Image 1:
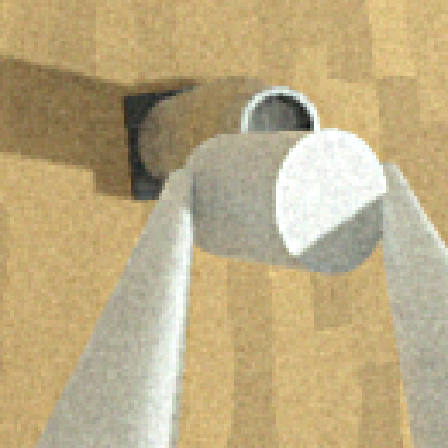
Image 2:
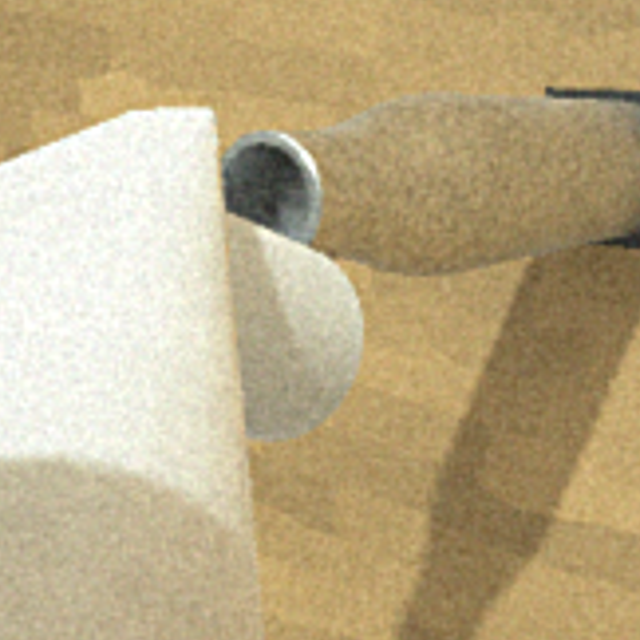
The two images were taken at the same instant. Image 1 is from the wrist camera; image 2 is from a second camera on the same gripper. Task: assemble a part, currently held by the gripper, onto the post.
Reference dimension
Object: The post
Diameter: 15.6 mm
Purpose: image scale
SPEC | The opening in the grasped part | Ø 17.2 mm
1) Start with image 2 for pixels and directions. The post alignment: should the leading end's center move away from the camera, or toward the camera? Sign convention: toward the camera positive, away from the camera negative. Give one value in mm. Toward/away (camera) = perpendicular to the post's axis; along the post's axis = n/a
-5.9
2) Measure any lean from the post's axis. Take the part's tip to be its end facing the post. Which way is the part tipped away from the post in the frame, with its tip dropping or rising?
dropping
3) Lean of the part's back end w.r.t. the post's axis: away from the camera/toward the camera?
Toward
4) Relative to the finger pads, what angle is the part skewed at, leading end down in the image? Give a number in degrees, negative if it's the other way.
+33.3
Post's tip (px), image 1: (280, 129)
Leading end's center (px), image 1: (228, 194)
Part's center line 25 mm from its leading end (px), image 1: (313, 199)
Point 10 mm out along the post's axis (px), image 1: (295, 127)
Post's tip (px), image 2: (262, 200)
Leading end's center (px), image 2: (277, 341)
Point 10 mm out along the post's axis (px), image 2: (204, 205)
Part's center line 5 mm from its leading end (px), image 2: (250, 334)
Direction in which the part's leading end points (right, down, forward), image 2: [0.50, 0.23, 0.84]
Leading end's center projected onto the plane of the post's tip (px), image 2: (328, 328)
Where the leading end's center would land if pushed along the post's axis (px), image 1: (217, 193)
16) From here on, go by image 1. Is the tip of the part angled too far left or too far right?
Too far left
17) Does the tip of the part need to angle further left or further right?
Further right
